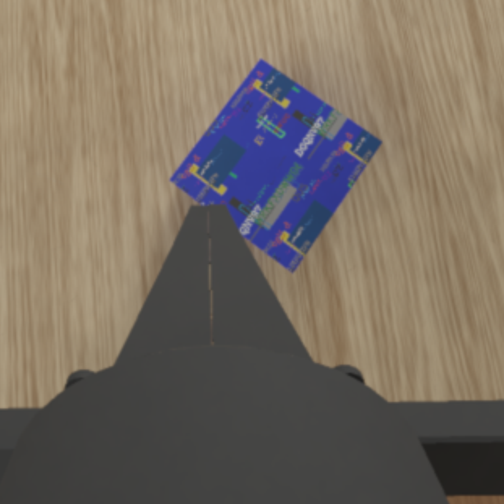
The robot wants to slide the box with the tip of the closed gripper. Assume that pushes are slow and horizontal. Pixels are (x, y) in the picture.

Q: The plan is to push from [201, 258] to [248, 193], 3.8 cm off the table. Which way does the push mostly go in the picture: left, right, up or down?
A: up

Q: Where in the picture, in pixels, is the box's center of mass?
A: [266, 168]

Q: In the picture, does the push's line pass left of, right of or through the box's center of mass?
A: Through it

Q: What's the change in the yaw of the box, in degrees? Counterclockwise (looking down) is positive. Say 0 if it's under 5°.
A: 0
